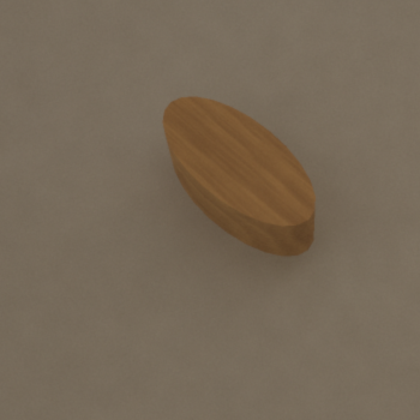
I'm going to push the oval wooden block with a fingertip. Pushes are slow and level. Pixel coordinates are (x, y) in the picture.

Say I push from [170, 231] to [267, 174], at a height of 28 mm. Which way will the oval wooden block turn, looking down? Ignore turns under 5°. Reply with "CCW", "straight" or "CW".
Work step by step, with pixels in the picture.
In the picture, it goes mostly right.
The center of mass is at [238, 175]. Projected to the push's height, it's at [237, 165].
The push's line passes below the center of mass.
Pushing right, below the center of mass, turns it counterclockwise.
Answer: CCW
